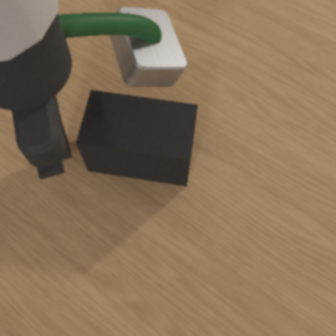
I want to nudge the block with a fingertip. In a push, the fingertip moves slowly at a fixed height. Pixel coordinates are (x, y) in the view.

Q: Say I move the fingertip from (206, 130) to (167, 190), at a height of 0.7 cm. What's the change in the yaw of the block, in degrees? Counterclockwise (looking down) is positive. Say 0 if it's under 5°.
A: -45
